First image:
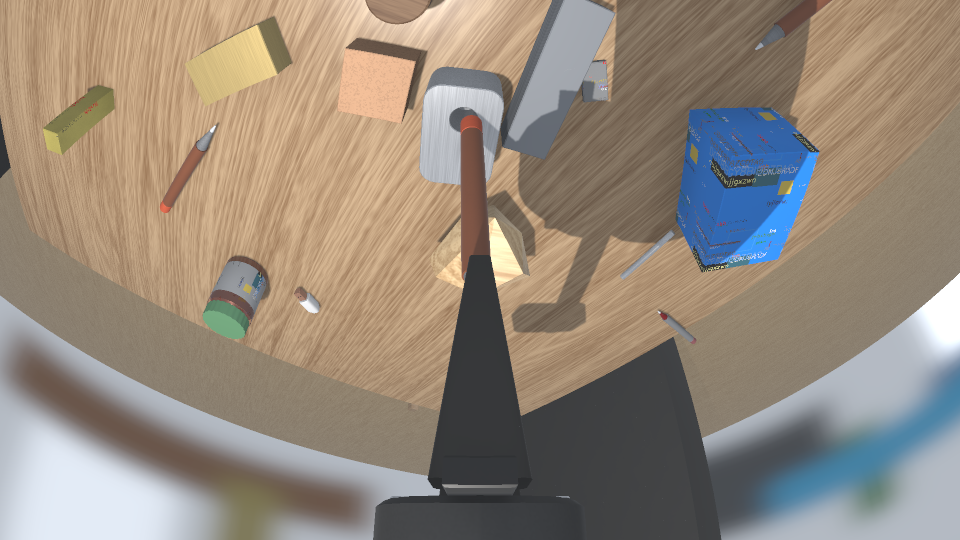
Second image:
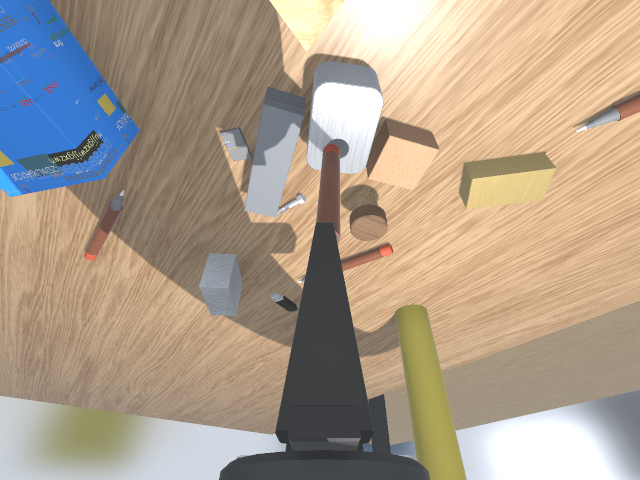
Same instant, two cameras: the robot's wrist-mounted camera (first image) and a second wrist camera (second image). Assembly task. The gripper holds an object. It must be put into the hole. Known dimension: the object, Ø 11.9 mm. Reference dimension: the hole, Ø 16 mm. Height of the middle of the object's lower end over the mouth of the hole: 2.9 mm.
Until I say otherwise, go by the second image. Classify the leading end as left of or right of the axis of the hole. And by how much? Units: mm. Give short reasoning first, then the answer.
Leading end at (331, 151), hole at (337, 149)
Gap along the axis ≈ 2.9 mm
Pushed straight in, it lands at (331, 149)
Its miss has a component of 6.0 px left
Scale that way ≈ 1.41 px/mm
Offset = 6.0 / 1.41 = 4.3 mm
Answer: Left, 4.3 mm
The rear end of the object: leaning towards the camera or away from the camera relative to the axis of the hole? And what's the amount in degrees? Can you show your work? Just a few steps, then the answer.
Leading end at (331, 151)
50 mm back along its center line: (329, 186)
If it were straight, that would be at (332, 198)
The difference has a component of 11.4 px towards the camera
At about 1.31 px/mm, that's 11.4 / 1.31 = 8.7 mm
Its rear end leans asin(8.7 / 50) = 10° that way, so its leading end points away from the camera
Answer: Towards, 10°
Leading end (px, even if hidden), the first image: (471, 122)
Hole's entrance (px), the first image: (463, 120)
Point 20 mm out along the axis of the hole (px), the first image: (462, 136)
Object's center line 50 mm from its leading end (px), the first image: (473, 185)
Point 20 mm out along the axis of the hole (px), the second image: (338, 166)
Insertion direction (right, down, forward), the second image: [0.00, -0.74, 0.67]
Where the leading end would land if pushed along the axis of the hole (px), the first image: (471, 120)
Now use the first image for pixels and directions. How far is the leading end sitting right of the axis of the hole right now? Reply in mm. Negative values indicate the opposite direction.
4.3
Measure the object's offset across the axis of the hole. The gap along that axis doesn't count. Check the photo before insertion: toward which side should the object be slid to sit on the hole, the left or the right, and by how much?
The left, 4.3 mm
